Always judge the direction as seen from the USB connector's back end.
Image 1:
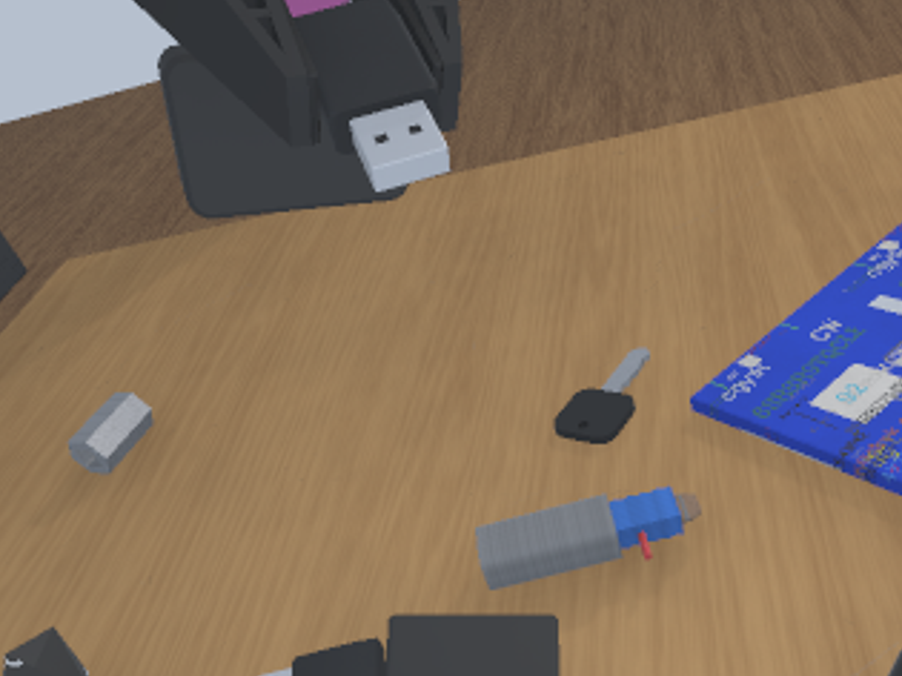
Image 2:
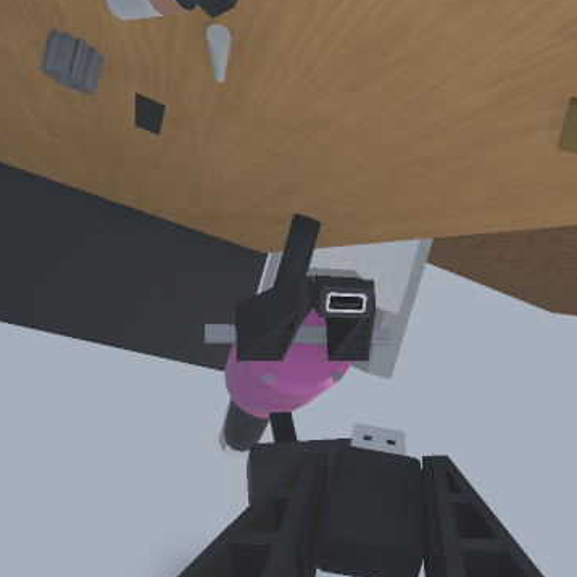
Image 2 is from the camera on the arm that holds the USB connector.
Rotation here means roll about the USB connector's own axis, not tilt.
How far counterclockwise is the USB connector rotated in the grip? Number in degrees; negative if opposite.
-11
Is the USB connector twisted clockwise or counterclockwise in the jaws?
clockwise
